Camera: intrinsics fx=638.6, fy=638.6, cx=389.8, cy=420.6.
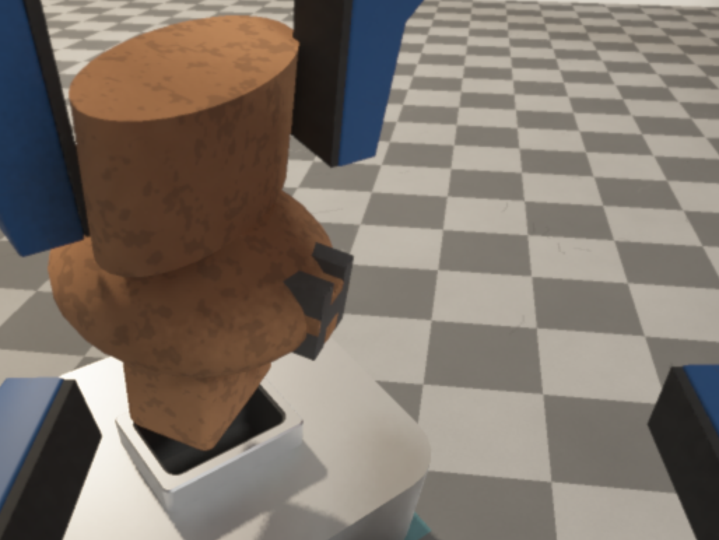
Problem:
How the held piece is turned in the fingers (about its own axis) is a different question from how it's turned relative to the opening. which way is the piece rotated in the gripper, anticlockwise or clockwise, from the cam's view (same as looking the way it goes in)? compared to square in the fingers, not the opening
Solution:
anticlockwise
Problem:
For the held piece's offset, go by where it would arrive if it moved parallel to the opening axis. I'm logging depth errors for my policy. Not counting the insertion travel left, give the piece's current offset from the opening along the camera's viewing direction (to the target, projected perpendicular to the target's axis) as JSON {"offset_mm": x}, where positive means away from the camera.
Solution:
{"offset_mm": -3}
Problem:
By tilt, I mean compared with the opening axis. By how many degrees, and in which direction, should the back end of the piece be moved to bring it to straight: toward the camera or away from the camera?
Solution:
2°, toward the camera
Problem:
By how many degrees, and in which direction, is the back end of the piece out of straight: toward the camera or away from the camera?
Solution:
2°, away from the camera
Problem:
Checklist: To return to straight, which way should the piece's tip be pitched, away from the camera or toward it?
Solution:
The tip should be pitched 2° away from the camera.
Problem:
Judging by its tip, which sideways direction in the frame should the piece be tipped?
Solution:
Right
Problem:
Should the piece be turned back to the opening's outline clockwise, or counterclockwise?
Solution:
clockwise
